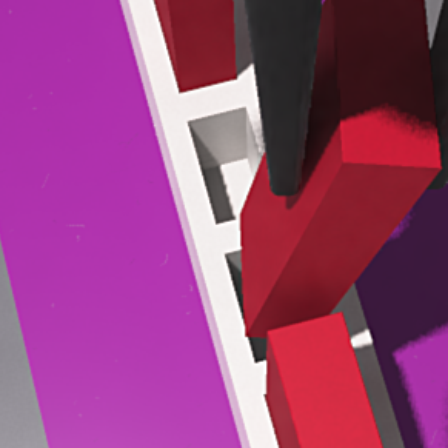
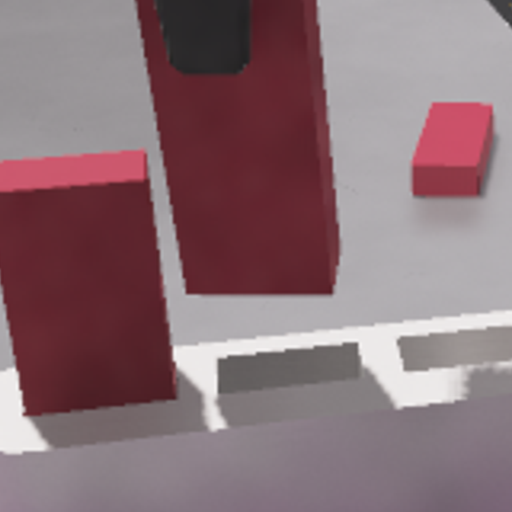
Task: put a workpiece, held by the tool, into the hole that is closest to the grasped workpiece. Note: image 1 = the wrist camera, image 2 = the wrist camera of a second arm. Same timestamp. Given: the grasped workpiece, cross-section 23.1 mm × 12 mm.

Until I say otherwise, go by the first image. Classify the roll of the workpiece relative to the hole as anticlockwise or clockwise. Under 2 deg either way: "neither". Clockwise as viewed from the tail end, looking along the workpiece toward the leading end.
clockwise
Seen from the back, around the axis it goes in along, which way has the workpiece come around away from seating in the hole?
Clockwise
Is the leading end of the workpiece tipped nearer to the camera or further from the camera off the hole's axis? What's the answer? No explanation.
nearer
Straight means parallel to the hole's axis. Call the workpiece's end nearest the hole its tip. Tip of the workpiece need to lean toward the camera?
No
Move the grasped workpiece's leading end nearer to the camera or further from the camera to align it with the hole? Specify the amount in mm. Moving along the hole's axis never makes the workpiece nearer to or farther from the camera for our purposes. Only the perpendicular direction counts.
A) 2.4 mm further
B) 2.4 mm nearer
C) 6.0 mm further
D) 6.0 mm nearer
A
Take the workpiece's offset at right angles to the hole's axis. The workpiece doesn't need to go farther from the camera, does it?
Yes, it does.
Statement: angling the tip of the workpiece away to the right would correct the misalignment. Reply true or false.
true
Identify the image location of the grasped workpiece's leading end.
(274, 277)
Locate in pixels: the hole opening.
(270, 300)
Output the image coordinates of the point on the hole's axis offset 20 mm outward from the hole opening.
(271, 259)
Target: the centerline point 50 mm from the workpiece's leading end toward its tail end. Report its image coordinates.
(360, 121)
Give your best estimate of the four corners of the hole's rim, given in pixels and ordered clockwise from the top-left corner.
(223, 253), (284, 238), (317, 347), (254, 363)
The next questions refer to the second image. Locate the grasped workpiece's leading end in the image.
(265, 272)
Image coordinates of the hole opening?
(289, 367)
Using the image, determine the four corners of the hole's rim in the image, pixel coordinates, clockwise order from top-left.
(215, 357), (357, 341), (365, 377), (218, 394)
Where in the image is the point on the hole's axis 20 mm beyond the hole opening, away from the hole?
(279, 259)
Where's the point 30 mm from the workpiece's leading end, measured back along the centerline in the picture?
(244, 115)
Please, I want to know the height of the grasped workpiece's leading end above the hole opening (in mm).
17.8 mm
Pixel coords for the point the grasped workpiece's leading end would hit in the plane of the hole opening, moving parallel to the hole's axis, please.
(274, 368)
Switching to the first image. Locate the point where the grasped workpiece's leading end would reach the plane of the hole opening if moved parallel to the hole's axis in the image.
(273, 311)
